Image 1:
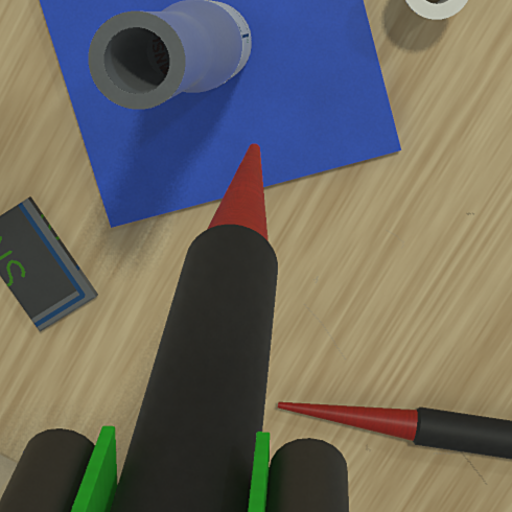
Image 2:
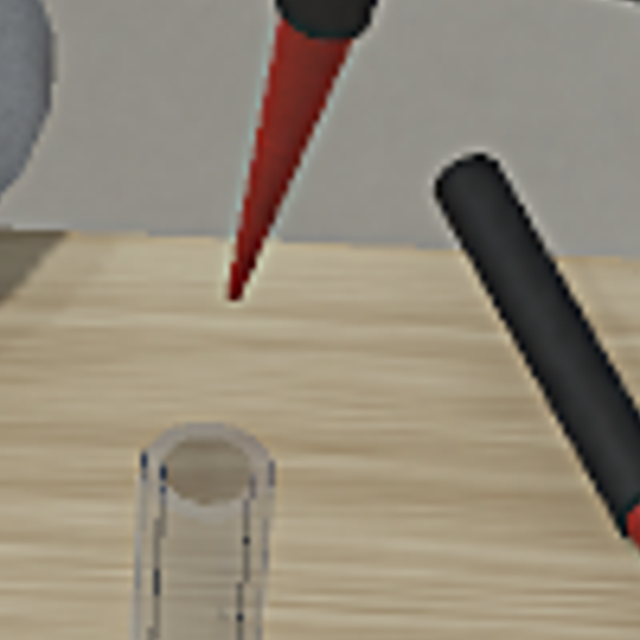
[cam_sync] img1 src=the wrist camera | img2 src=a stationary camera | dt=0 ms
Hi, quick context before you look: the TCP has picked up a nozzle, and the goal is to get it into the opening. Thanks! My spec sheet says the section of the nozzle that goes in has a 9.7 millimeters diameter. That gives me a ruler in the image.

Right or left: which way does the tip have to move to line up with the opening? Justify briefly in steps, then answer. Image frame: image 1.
Tip at (254, 148), opening at (136, 60)
Gap along the axis ≈ 5.7 mm
Pushed straight in, it lands at (256, 144)
Its miss has a component of 117.9 px right
Scale that way ≈ 5.79 px/mm
Offset = 117.9 / 5.79 = 20.4 mm
Answer: Left
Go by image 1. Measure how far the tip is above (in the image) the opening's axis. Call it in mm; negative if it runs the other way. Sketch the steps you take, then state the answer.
Tip at (254, 148), opening at (136, 60)
Gap along the axis ≈ 5.7 mm
Pushed straight in, it lands at (256, 144)
Its miss has a component of 83.8 px down in the image
Scale that way ≈ 5.81 px/mm
Offset = 83.8 / 5.81 = 14.4 mm
Answer: -14.4
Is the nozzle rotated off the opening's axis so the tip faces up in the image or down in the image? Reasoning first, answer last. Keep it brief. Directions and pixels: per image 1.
Tip at (254, 148)
50 mm back along its center line: (227, 286)
If it were straight, that would be at (227, 204)
The difference has a component of 84.3 px down in the image
At about 8.1 px/mm, that's 84.3 / 8.1 = 10.4 mm
Its tail end leans asin(10.4 / 50) = 12° that way, so its tip points up in the image
Answer: Up
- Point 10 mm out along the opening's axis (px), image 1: (125, 63)
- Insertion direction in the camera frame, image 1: [0.01, -0.19, 0.98]
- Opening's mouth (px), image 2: (207, 470)
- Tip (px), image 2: (233, 296)
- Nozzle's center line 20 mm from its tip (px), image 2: (272, 170)
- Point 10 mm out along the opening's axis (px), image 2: (211, 413)
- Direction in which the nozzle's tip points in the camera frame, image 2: [-0.20, 0.68, 0.70]
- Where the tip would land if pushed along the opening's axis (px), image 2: (230, 328)
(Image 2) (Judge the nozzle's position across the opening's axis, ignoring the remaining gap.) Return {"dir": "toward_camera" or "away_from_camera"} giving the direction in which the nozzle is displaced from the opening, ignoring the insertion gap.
{"dir": "away_from_camera"}
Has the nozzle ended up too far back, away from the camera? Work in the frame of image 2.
Yes
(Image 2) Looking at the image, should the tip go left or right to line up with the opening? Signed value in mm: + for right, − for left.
-1.6
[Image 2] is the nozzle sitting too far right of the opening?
yes
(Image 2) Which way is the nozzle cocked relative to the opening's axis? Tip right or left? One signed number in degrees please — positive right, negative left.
-10
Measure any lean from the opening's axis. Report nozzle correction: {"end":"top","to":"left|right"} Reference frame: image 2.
{"end":"top","to":"left"}
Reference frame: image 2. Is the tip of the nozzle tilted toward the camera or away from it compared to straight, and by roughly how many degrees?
Toward the camera, 6°
